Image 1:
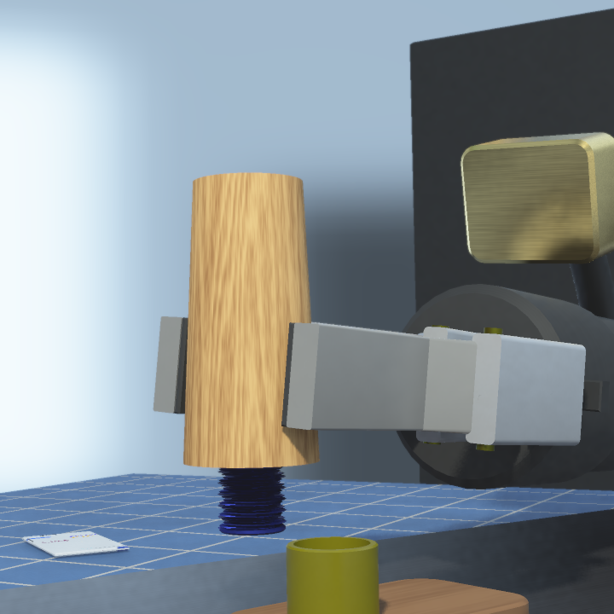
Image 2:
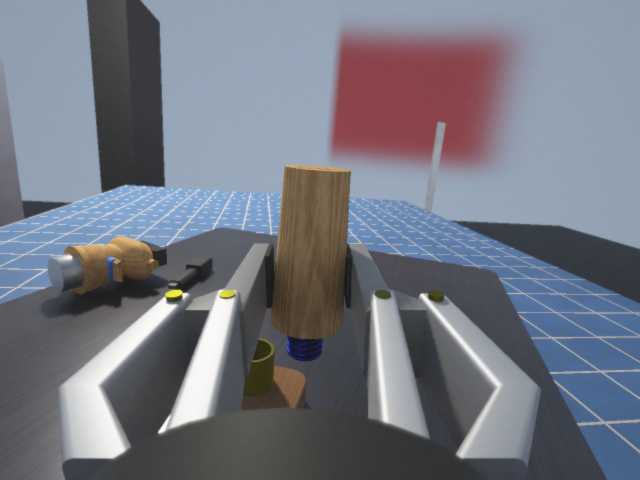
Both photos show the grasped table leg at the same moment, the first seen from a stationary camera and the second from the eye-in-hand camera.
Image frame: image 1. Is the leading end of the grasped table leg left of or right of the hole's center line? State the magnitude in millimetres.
17.7 mm left
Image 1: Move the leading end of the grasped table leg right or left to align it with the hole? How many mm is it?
17.7 mm right
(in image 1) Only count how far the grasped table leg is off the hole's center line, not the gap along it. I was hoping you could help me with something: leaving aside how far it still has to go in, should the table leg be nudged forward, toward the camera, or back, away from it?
forward
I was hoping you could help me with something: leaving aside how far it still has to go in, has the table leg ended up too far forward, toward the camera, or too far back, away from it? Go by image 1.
back
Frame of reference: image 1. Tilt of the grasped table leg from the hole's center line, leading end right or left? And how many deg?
0 degrees
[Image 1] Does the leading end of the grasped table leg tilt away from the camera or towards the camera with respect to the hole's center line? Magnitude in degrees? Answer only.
0 degrees
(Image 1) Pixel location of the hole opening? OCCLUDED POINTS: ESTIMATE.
(331, 543)
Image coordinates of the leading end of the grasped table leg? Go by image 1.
(252, 530)
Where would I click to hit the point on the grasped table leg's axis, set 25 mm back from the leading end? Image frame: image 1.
(251, 421)
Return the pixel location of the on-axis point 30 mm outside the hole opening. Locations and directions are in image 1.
(329, 404)
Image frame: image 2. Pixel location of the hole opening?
(252, 349)
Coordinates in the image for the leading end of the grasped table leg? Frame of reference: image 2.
(304, 351)
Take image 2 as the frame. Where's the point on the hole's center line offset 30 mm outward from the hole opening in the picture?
(254, 286)
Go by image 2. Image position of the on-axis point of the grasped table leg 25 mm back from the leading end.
(308, 300)
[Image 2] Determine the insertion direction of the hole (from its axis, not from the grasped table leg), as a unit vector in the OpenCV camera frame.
[-0.08, 0.96, 0.25]
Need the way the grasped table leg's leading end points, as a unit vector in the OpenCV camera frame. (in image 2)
[-0.07, 0.96, 0.25]
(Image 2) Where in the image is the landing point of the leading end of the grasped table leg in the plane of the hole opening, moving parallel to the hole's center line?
(304, 353)
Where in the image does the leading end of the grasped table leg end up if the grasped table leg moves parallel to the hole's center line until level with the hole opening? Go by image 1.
(252, 534)
